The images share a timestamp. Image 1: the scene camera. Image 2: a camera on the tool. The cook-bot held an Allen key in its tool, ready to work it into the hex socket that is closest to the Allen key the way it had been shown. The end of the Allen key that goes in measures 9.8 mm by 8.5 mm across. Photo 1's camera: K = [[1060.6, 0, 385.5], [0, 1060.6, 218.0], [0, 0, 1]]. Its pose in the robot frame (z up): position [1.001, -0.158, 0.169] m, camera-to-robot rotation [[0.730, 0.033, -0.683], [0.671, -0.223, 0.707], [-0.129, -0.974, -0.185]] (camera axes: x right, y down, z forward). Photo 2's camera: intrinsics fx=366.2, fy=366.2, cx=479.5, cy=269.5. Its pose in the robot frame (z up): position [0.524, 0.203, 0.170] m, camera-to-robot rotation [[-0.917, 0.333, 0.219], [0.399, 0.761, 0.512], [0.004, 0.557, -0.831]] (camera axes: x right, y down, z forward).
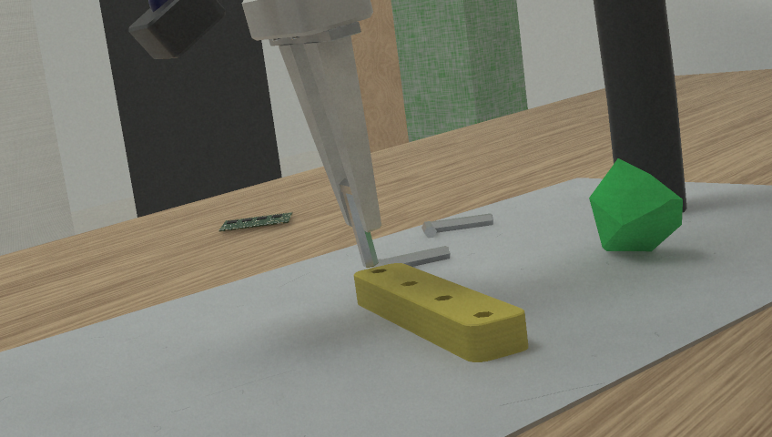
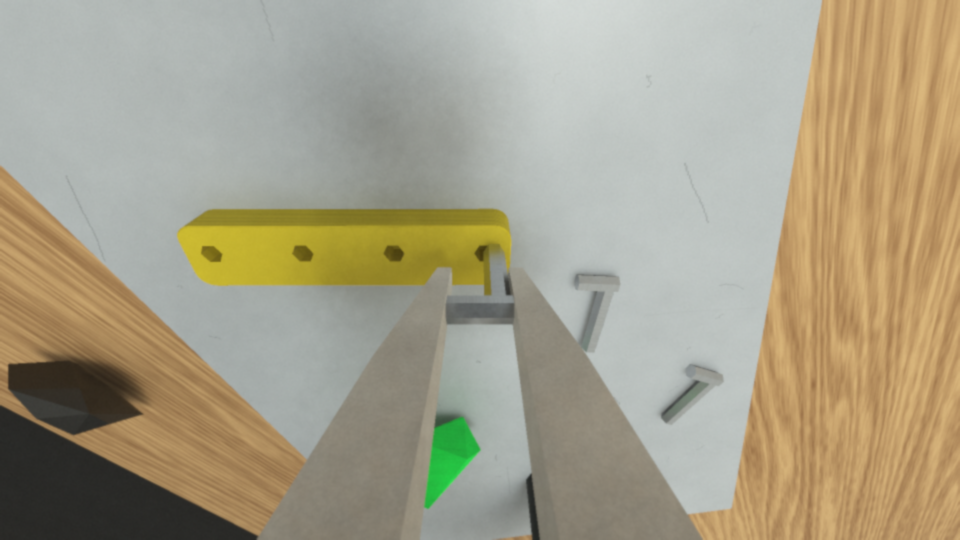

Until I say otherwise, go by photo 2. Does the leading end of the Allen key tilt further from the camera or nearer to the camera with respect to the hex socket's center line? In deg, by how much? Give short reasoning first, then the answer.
If it were straight, the Allen key would be seen about 31° from end-on
It's seen about 23° from end-on
Its back end leans 31 - 23 = 8° nearer to the camera, so its leading end points further from the camera
Final answer: 8 degrees further
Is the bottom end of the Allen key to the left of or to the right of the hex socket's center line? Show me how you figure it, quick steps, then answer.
Leading end at (493, 251), hex socket at (484, 253)
Gap along the axis ≈ 3.6 mm
Pushed straight in, it lands at (493, 247)
Its miss has a component of 8.9 px to the right
Scale that way ≈ 2.09 px/mm
Offset = 8.9 / 2.09 = 4.3 mm
Final answer: Right
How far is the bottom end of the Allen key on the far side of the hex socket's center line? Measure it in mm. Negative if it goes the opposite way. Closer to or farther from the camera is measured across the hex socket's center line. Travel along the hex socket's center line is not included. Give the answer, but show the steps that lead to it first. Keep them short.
Photo 2: leading end at (493, 251), hex socket at (484, 253)
Photo 1: leading end at (371, 265), hex socket at (379, 271)
Let g be the gap along the axis, d the offset away from photo 2's camera, and s the offset to the right in photo 2
s ≈ 4.3 mm
In photo 2 it looks -0.6 mm out along the axis: 0.52 g + 0.85 d - 0.02 s = -0.6
In photo 1 it looks 4.2 mm out along the axis: 0.97 g + 0.1 d + 0.21 s = 4.2
Solving: g = 3.7 mm, d = -2.9 mm
Final answer: -2.9
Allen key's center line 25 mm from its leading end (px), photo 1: (360, 227)
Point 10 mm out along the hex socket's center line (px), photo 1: (376, 255)
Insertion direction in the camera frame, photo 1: [0.13, 0.97, 0.19]
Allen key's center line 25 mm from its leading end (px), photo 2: (495, 275)
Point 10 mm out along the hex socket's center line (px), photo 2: (485, 264)
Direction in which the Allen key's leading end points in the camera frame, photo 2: [0.00, -0.44, 0.90]
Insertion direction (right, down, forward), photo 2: [0.00, -0.56, 0.83]
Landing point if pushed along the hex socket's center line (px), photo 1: (371, 271)
